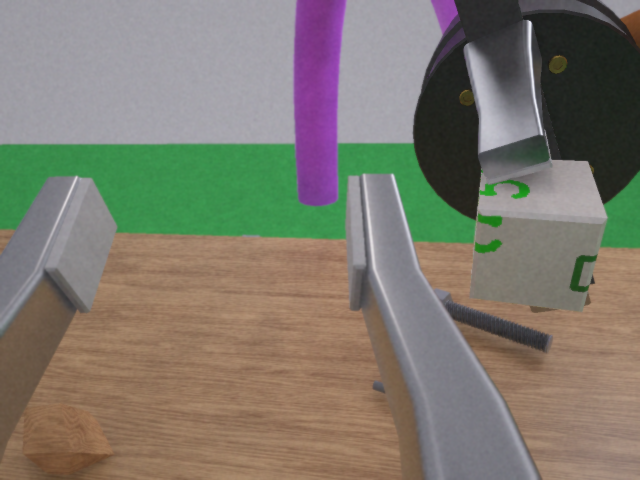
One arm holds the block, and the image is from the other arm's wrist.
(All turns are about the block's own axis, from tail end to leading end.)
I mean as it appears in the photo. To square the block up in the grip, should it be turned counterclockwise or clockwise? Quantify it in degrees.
22° counterclockwise
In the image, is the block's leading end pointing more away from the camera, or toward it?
toward
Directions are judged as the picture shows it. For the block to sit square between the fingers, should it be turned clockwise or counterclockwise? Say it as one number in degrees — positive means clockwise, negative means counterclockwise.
-22
